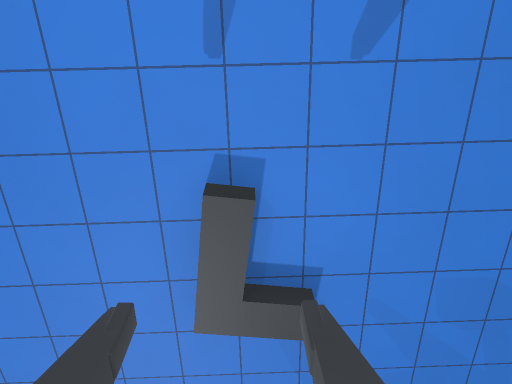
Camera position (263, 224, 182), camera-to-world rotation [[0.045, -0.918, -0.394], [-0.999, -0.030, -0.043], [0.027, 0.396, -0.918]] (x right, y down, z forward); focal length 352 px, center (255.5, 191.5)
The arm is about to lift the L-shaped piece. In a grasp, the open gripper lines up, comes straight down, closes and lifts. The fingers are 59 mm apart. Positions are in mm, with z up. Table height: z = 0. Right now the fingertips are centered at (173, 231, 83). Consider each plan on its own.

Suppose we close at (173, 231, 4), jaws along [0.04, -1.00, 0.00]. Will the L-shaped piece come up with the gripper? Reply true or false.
true

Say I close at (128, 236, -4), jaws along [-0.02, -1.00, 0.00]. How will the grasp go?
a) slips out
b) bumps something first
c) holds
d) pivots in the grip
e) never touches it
b

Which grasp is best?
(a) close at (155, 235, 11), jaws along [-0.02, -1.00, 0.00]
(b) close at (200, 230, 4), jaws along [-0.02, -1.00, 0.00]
(a)

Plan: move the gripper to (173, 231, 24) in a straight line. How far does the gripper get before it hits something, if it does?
All the way

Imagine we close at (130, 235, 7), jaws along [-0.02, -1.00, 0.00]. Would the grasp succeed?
Yes.

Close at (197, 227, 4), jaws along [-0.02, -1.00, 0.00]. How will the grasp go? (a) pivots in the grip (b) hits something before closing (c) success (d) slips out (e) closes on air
e

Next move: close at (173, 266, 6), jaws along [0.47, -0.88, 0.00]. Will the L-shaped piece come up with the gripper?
No

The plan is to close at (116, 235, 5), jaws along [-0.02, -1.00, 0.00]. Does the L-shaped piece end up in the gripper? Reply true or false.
false

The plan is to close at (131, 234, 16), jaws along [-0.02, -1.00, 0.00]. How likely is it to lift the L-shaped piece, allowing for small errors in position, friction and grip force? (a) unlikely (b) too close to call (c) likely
b
